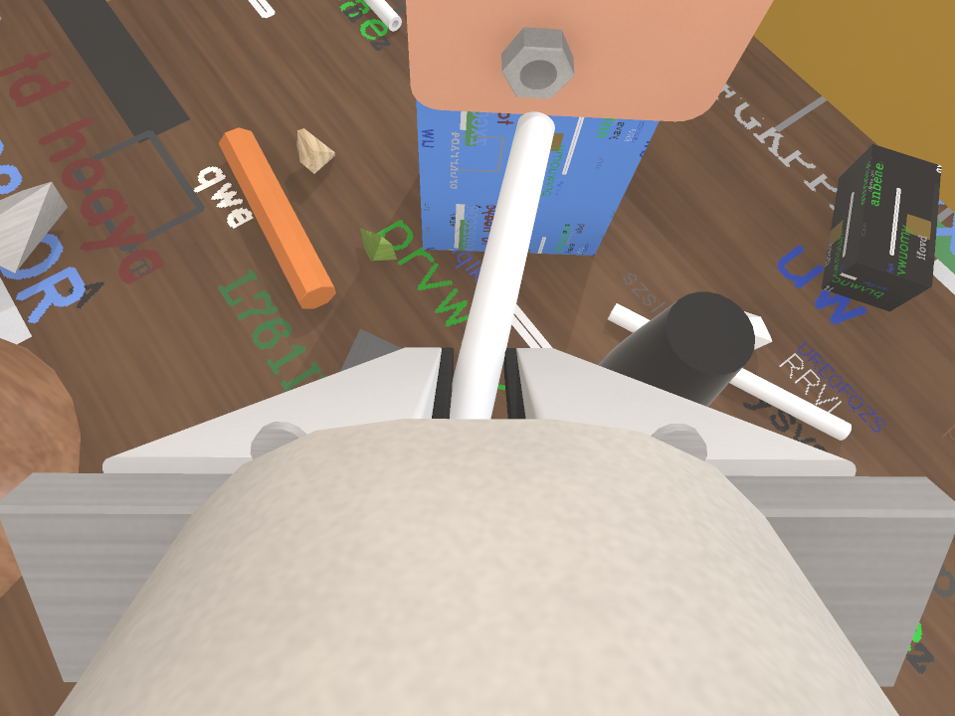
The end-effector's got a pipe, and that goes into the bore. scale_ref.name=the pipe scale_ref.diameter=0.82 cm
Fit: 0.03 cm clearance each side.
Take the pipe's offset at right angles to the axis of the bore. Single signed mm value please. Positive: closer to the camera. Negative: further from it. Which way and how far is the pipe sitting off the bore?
3
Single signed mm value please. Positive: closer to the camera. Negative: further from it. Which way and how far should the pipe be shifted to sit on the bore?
-3
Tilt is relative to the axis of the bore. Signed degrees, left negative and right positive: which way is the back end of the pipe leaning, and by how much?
-12.0°
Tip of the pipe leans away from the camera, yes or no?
Yes
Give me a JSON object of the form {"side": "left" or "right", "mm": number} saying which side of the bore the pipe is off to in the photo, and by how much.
{"side": "left", "mm": 1}
